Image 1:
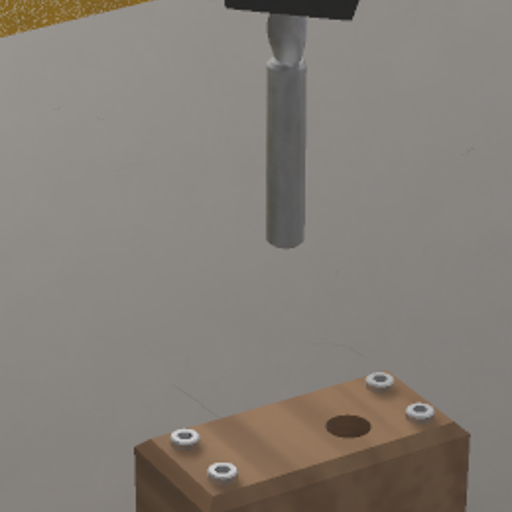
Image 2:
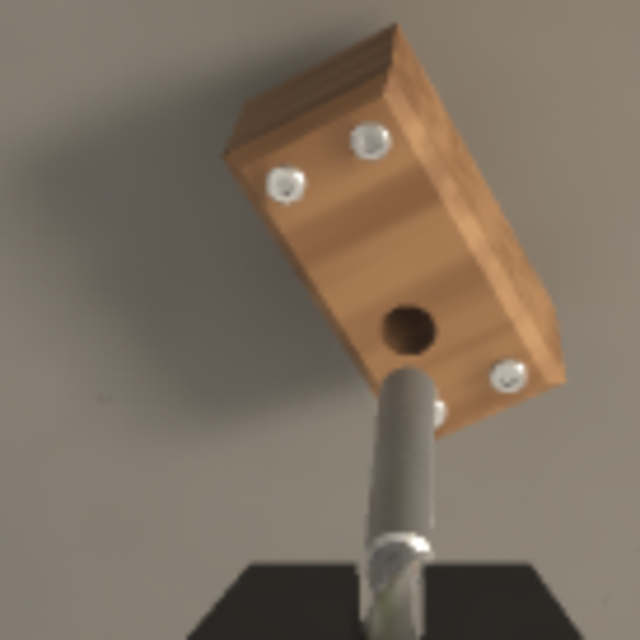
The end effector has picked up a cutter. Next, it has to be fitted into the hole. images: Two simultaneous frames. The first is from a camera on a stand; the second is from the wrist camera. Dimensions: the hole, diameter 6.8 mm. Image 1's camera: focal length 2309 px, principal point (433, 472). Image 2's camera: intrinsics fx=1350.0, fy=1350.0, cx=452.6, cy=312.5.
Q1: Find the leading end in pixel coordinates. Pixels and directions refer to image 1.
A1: (285, 242)

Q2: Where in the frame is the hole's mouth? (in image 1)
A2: (348, 426)

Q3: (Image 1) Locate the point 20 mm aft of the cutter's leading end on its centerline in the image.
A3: (286, 110)

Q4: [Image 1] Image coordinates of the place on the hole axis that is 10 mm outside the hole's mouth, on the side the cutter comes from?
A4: (349, 367)

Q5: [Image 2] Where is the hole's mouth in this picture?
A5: (408, 330)

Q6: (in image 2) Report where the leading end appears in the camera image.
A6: (408, 389)

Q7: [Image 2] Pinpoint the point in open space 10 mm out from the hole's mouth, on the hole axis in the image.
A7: (405, 372)

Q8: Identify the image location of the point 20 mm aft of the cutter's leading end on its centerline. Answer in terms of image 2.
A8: (400, 510)

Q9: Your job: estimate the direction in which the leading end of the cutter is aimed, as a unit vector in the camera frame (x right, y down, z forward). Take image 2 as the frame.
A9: [0.00, -0.46, 0.89]

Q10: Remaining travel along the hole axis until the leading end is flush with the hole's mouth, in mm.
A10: 30.0 mm

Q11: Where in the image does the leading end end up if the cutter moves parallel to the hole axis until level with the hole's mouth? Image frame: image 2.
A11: (415, 258)

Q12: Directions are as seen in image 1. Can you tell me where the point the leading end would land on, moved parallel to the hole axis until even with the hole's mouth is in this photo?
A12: (283, 424)

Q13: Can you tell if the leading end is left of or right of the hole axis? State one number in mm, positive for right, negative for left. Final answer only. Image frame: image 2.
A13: 0.4

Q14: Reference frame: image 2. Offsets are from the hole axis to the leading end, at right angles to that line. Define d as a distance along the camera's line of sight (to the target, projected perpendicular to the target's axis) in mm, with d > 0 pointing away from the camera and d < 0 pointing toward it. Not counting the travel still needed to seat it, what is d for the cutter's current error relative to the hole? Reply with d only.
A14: -9.6

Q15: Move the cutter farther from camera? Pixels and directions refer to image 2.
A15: Yes

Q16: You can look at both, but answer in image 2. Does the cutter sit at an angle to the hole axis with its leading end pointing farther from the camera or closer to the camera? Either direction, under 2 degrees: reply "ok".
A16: ok

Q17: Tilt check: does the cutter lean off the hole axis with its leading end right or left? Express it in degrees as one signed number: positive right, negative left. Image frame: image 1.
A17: 0

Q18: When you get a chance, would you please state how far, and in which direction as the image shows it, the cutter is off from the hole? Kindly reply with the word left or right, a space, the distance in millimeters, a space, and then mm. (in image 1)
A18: left 9.6 mm

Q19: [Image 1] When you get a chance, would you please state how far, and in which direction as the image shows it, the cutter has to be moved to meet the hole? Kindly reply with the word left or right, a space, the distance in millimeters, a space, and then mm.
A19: right 9.6 mm
